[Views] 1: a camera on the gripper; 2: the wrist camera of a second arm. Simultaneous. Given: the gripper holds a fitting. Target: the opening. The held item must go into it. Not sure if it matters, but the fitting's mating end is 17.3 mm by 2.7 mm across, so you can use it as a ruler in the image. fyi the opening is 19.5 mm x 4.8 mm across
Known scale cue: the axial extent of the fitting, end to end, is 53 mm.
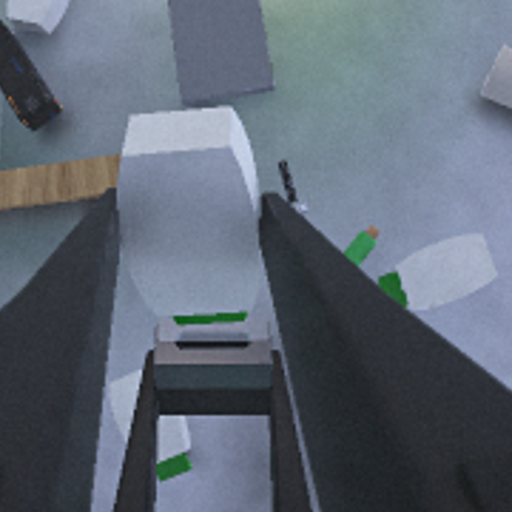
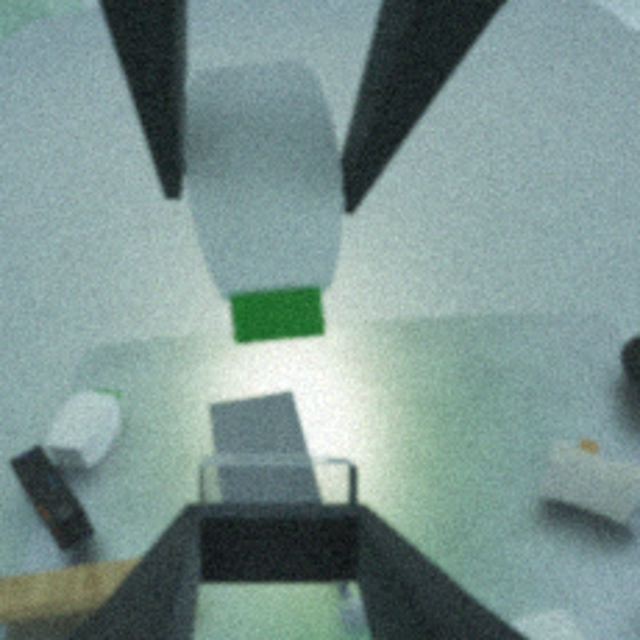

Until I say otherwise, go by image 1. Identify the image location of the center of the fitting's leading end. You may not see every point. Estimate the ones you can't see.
(210, 319)
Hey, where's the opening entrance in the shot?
(212, 340)
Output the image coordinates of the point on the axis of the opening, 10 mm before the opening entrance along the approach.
(212, 316)
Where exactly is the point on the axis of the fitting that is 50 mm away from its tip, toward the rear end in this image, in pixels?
(180, 142)
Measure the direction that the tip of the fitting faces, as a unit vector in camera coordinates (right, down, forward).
[0.13, 0.79, 0.60]
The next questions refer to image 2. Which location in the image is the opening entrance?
(277, 459)
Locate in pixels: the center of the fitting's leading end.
(280, 340)
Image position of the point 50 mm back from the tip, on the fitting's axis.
(252, 92)
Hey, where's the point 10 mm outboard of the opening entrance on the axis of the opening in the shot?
(277, 411)
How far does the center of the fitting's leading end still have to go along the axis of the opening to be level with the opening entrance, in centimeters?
2.38 cm
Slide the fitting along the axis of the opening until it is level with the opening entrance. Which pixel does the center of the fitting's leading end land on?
(279, 468)
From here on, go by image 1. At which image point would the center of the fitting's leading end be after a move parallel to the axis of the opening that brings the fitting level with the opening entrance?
(212, 379)
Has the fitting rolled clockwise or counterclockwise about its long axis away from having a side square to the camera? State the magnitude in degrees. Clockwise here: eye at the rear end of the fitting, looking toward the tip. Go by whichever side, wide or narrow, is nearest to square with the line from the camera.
clockwise, 9°
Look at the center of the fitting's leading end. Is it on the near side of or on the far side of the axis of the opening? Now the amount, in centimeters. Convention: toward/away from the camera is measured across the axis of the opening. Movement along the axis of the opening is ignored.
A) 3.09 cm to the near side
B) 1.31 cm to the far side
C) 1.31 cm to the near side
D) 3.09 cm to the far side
C
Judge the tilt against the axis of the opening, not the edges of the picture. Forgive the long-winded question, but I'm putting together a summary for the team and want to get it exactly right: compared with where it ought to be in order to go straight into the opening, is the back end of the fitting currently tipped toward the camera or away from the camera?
Away
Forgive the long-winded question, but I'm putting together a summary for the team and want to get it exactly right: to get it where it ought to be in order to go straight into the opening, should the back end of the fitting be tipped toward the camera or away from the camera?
Toward
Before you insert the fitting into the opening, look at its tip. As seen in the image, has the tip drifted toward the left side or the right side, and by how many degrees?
The right side, 6 degrees
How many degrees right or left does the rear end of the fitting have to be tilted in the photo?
6° right.
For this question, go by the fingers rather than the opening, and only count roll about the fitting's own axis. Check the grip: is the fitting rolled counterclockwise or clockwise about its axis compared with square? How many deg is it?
clockwise, 4°
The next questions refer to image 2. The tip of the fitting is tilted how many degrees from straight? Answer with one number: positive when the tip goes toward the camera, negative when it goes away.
+2°
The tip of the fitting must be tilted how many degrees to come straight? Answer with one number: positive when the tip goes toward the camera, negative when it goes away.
-2°
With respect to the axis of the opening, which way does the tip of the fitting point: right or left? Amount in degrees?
right, 6°
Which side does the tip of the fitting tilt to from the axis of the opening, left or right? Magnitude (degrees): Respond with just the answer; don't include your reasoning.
right, 6°
